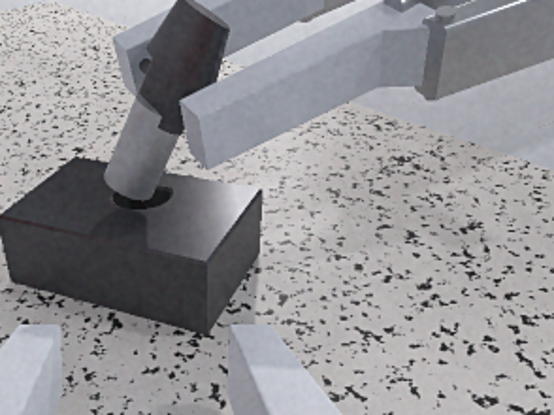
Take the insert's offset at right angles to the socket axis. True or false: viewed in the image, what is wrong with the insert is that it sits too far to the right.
False
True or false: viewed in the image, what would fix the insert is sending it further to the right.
True
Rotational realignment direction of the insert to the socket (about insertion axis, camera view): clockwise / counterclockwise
counterclockwise
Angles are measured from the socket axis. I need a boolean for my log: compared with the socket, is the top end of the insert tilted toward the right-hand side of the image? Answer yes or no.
yes
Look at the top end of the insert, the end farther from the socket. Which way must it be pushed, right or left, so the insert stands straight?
Left
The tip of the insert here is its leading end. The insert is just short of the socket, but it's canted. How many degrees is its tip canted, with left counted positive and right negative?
+26°
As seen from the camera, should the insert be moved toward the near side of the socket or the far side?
far
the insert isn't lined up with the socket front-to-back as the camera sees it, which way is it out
forward, toward the camera
